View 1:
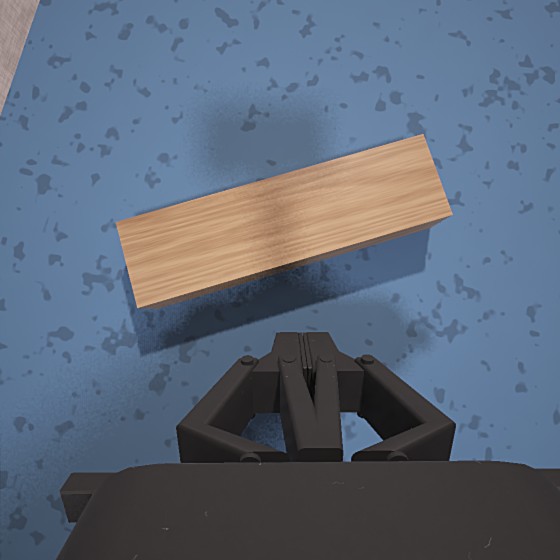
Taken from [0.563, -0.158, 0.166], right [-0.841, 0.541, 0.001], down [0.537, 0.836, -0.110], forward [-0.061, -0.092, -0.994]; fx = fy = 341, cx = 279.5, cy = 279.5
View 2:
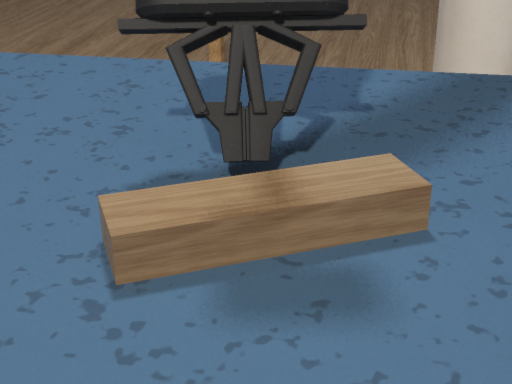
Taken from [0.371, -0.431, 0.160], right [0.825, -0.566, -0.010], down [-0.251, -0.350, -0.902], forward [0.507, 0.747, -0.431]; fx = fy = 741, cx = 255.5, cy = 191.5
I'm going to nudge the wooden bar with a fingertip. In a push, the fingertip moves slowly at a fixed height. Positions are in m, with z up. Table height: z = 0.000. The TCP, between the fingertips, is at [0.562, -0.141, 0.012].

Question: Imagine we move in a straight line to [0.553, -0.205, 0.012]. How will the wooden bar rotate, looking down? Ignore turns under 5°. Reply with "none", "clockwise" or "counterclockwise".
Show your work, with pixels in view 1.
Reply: The push goes from [302, 350] to [242, 220].
In view 1, it goes mostly up.
The center of mass is at [284, 225].
The push's line passes left of the center of mass.
Pushing up, left of the center of mass, turns it clockwise.
Answer: clockwise
